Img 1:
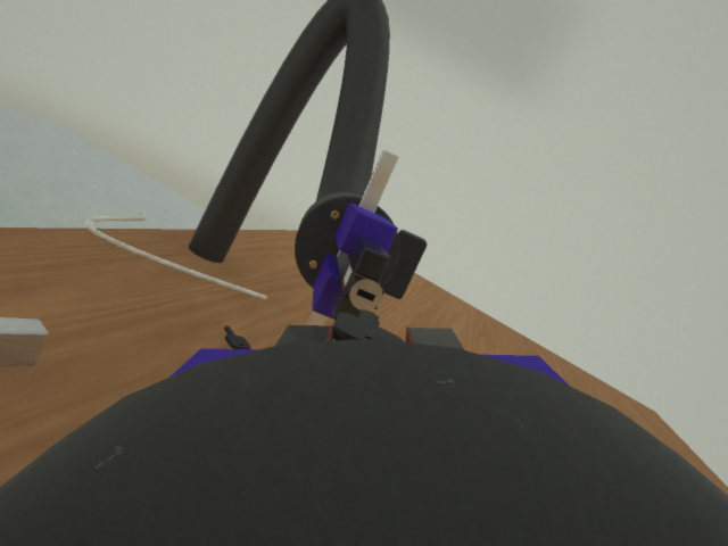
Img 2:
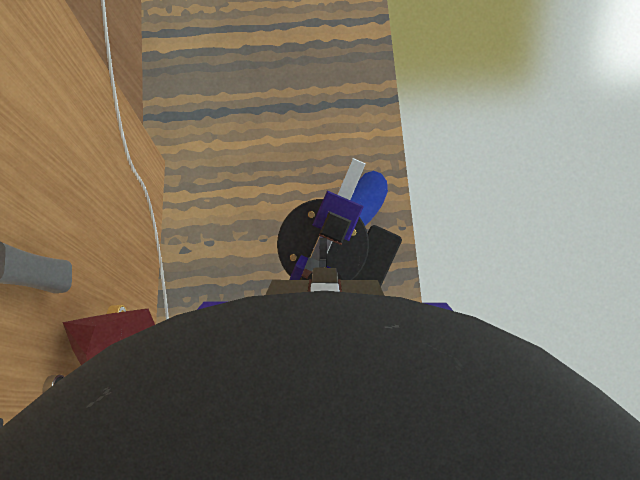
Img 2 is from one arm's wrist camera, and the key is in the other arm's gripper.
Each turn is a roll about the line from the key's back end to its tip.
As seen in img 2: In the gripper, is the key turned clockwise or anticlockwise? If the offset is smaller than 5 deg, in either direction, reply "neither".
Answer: anticlockwise

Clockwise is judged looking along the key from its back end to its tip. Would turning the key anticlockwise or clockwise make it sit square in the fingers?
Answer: anticlockwise

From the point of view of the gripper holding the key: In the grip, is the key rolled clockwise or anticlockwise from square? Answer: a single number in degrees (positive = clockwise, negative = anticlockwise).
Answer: 23

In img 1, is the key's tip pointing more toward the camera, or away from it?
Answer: away
